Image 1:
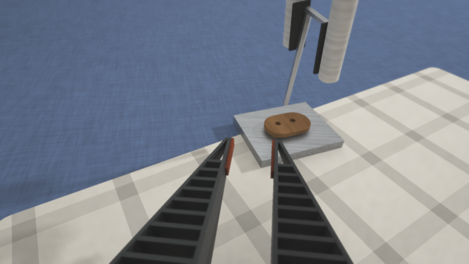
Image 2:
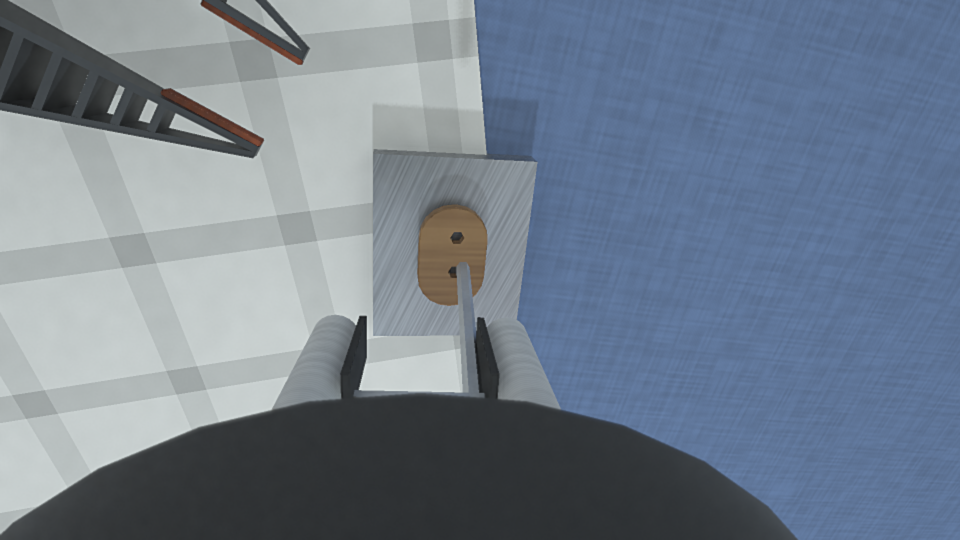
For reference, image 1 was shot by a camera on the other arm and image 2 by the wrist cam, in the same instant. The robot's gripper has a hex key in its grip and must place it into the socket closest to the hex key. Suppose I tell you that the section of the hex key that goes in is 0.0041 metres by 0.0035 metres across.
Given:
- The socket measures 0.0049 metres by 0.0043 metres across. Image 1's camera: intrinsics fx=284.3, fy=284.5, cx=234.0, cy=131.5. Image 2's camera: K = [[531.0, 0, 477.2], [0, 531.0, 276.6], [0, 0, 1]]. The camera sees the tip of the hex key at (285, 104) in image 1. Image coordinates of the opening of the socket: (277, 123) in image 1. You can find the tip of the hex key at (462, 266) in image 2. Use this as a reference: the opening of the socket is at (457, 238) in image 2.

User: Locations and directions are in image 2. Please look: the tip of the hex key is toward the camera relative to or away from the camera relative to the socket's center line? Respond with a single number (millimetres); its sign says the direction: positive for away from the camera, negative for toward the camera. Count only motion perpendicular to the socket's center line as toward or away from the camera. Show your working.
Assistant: Image 2: tip at (462, 266), socket at (457, 238)
Image 1: tip at (285, 104), socket at (277, 123)
Let g be the gap along the axis, d the offset away from image 2's camera, and s the offset to the right in image 2
s ≈ -1.1 mm
In image 2 it looks 9.0 mm out along the axis: 0.38 g + 0.92 d + 0.01 s = 9.0
In image 1 it looks 14.3 mm out along the axis: 0.8 g + 0.48 d + 0.35 s = 14.3
Solving: g = 16.6 mm, d = 2.9 mm
So: 2.9

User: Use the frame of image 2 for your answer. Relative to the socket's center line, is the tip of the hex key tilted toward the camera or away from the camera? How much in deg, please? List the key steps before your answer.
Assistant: If it were straight, the hex key would be seen about 26° from end-on
It's seen about 24° from end-on
Its tail end leans 26 - 24 = 2° toward the camera, so its tip points away from the camera
So: 2° away
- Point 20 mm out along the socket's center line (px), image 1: (282, 100)
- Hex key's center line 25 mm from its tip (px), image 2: (465, 304)
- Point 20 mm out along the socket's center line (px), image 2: (465, 262)
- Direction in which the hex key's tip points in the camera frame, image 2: [-0.06, -0.42, 0.90]
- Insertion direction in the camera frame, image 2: [-0.15, -0.43, 0.89]
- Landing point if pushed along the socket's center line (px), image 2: (456, 246)
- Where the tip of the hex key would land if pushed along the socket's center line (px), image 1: (281, 122)

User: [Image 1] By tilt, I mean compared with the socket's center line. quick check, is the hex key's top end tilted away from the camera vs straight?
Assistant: no
